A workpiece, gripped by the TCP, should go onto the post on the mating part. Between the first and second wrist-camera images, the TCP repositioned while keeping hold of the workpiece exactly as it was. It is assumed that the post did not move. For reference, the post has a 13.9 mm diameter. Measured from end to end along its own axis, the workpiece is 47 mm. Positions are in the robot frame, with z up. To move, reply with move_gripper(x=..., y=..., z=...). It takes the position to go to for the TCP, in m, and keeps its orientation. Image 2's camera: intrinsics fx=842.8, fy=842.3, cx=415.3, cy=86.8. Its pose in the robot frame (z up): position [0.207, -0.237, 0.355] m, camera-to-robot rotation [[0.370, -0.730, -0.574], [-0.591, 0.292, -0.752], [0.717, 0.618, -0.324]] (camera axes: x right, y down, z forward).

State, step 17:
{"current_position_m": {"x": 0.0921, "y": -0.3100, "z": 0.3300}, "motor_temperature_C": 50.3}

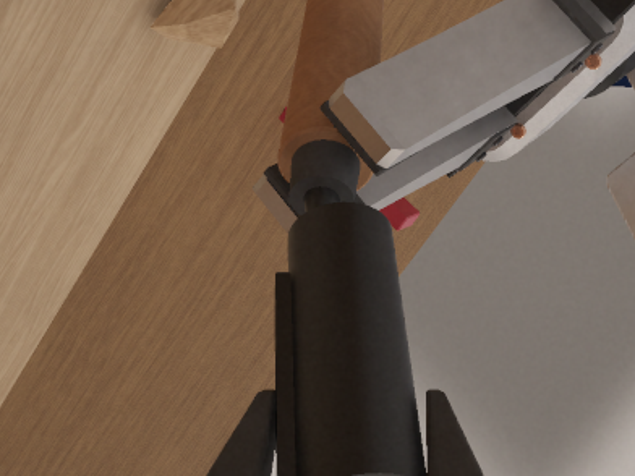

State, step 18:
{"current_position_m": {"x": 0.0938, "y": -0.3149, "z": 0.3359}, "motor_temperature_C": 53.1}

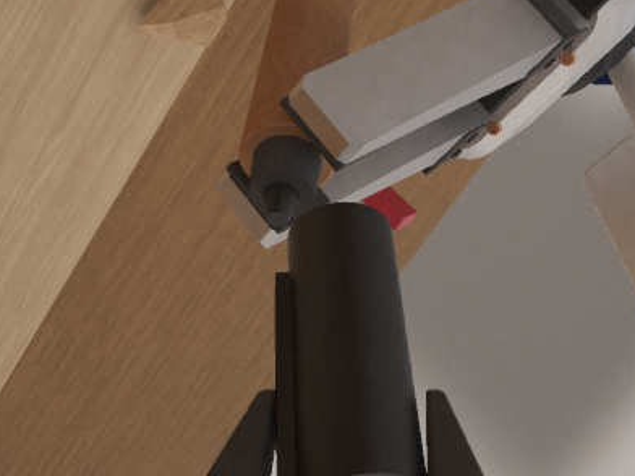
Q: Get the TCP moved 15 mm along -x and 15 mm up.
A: move_gripper(x=0.0788, y=-0.3149, z=0.3509)
